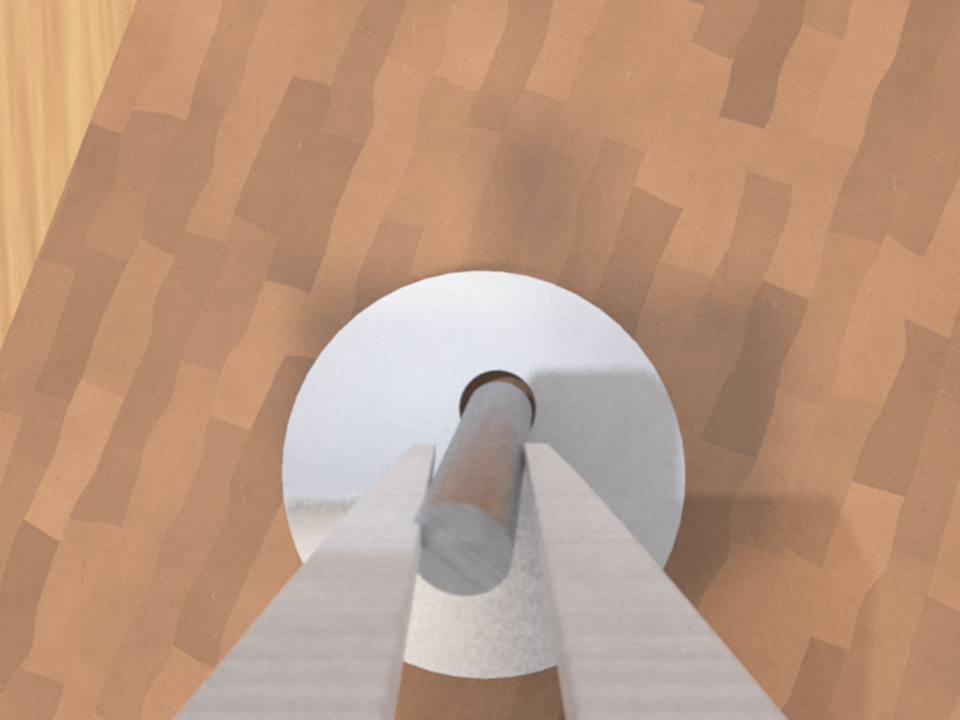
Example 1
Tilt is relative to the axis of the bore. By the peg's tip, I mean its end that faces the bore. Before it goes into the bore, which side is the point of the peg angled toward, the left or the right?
It's angled toward the right.

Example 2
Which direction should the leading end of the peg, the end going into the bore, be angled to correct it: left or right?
left

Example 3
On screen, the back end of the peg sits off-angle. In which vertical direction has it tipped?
Down

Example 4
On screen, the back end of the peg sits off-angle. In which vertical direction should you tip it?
Up

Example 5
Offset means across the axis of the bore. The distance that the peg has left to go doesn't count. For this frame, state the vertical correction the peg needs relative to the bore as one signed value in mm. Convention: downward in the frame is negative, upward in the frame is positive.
+0.6 mm

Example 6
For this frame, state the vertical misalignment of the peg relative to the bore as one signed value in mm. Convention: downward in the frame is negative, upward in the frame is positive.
-0.6 mm

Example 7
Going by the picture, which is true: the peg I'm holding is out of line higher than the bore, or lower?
lower
